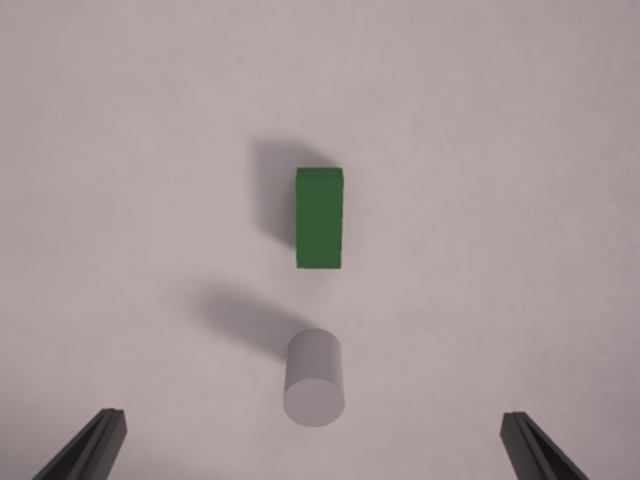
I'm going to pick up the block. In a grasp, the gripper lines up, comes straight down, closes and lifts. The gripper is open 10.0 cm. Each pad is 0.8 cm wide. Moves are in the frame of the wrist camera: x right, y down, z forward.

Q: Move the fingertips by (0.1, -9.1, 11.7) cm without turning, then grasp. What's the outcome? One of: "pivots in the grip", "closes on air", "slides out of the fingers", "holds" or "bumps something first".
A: closes on air

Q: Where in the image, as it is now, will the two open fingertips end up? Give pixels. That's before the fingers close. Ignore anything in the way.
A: (213, 150) and (421, 153)

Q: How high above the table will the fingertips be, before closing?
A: 0.5 cm
